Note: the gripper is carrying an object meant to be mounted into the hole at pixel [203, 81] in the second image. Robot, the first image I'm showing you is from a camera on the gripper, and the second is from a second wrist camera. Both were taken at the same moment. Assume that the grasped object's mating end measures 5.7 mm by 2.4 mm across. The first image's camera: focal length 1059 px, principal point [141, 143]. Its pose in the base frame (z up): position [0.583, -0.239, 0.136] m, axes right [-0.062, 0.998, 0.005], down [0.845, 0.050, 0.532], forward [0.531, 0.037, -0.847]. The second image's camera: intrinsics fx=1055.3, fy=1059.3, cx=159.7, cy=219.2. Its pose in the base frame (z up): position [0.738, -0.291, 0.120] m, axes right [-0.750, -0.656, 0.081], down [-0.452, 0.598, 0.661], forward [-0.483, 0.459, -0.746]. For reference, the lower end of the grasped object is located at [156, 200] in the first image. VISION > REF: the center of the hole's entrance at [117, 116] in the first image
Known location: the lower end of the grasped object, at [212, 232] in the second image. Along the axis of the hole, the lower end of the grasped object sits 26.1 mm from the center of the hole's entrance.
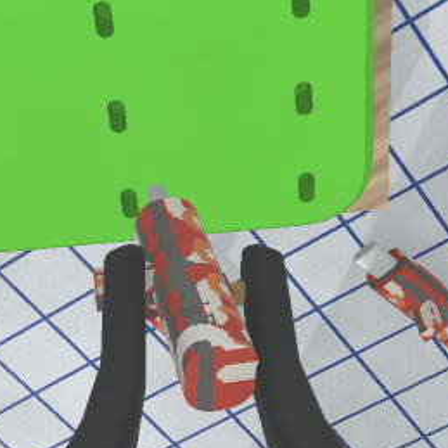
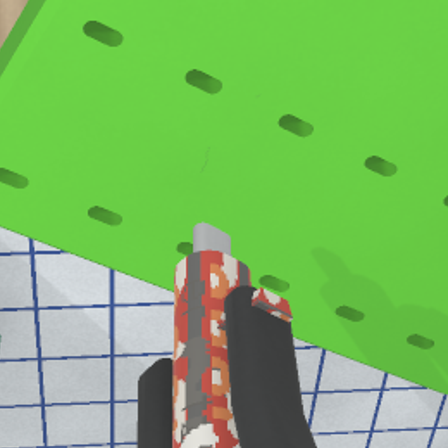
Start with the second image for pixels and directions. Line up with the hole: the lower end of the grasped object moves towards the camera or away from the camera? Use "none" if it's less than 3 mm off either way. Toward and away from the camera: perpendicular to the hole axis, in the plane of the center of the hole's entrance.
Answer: Towards
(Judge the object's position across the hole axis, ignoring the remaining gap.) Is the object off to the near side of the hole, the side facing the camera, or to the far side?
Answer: far
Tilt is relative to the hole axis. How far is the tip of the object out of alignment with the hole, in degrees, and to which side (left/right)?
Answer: 7 degrees, right
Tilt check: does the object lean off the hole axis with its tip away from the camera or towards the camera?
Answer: Towards
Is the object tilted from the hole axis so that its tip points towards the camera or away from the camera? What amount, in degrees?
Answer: Towards, 8°
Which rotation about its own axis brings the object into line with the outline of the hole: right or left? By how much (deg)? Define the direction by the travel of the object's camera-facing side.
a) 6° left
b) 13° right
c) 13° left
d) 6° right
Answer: a
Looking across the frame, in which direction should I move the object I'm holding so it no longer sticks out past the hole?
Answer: To the right.
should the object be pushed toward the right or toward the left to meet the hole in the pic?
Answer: toward the right
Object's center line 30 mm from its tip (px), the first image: [210, 349]
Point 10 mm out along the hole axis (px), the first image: [116, 150]
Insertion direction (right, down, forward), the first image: [0.00, -0.53, 0.85]
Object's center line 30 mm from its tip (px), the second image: [215, 441]
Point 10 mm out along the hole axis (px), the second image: [211, 122]
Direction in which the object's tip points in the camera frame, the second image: [0.02, -0.77, 0.63]
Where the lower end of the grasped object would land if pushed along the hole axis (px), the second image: [191, 115]
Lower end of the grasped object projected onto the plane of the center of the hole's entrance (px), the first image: [153, 104]
